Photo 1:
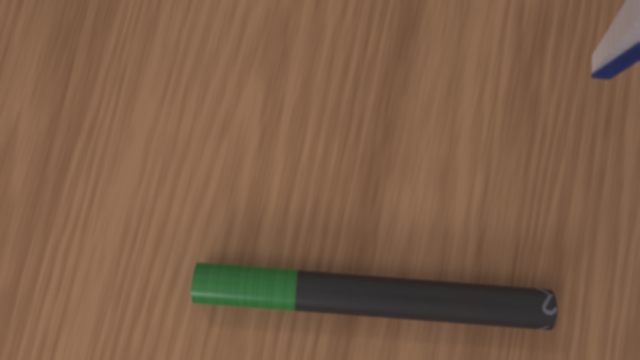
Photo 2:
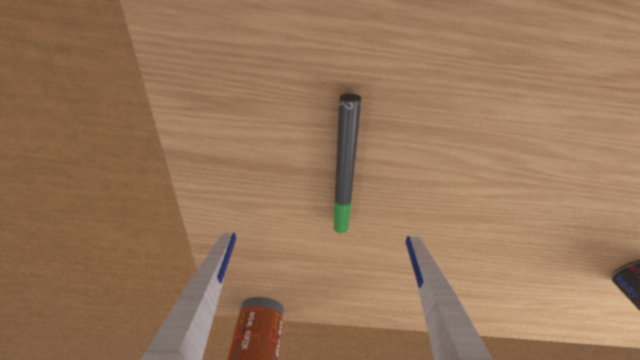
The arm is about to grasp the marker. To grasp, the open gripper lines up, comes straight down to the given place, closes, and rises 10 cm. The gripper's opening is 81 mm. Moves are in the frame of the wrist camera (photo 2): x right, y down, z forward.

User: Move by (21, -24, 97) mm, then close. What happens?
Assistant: The fingers miss it, and close on air.
